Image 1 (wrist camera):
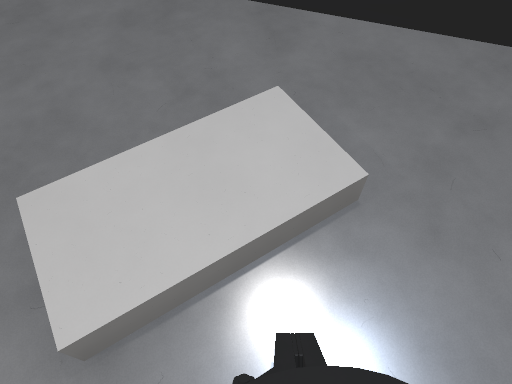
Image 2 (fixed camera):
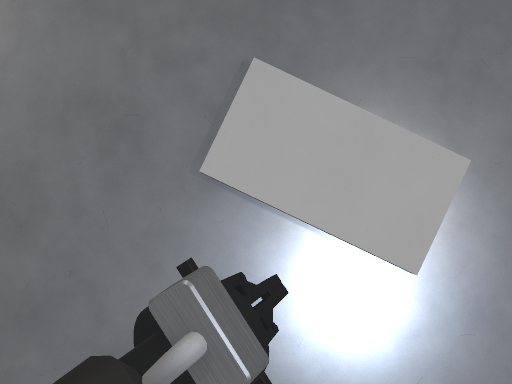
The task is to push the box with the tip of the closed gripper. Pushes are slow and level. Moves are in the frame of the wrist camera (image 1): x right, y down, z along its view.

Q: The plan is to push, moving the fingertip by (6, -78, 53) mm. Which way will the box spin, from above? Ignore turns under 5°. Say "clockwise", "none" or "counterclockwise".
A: counterclockwise

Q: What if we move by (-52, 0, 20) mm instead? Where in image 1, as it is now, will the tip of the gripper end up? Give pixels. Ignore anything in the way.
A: (189, 327)

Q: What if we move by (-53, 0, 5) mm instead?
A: (181, 340)

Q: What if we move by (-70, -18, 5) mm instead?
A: (146, 301)

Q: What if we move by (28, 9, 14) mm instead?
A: (347, 350)

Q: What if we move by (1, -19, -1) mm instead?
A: (296, 305)
